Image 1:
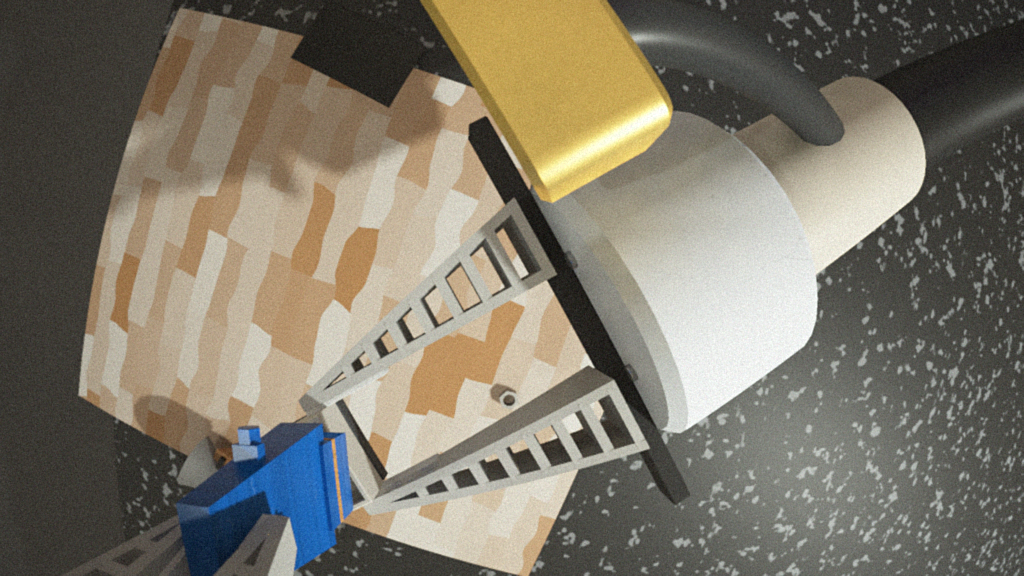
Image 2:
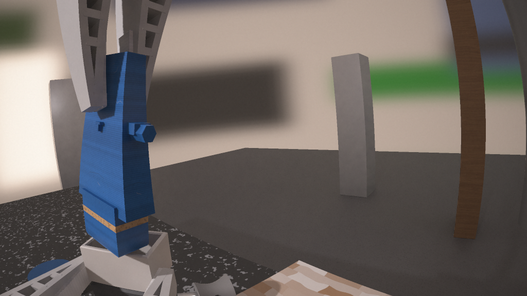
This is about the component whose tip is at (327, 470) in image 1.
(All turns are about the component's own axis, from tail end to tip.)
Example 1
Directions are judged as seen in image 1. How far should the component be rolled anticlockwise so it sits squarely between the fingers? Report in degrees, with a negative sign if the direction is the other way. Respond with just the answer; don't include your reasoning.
-4

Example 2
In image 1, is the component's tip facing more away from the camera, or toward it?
away
